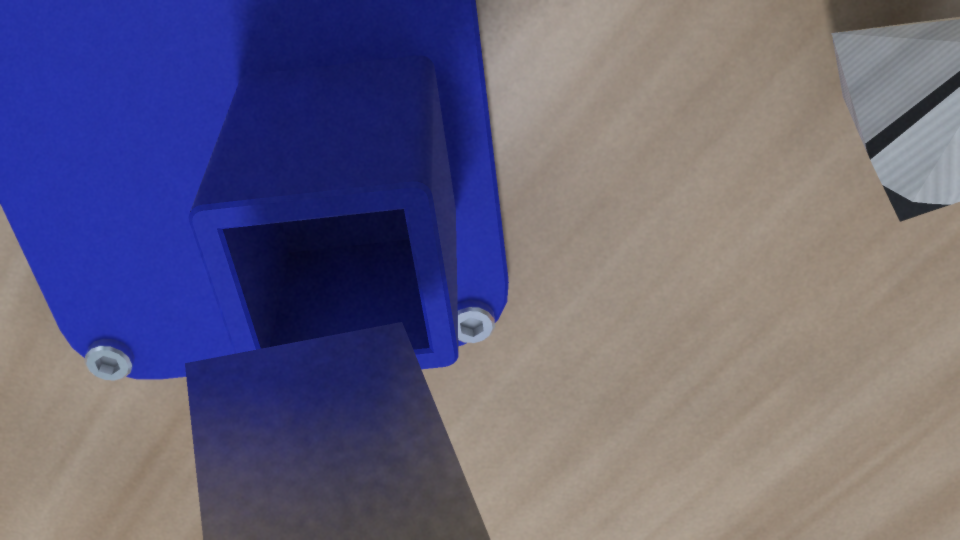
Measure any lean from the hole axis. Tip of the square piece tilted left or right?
Left
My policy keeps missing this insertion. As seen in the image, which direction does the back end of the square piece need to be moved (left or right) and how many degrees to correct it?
Left, 15 degrees
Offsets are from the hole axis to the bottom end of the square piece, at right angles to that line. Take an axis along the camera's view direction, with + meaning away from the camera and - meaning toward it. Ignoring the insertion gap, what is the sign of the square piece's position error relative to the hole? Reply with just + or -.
-
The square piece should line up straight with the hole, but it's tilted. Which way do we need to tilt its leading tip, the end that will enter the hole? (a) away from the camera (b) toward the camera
b
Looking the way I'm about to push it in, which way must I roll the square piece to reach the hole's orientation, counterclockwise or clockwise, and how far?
Counterclockwise, 6°.
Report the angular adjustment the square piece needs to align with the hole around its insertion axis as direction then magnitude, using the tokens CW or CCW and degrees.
CCW 6
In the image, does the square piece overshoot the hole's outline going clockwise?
Yes.
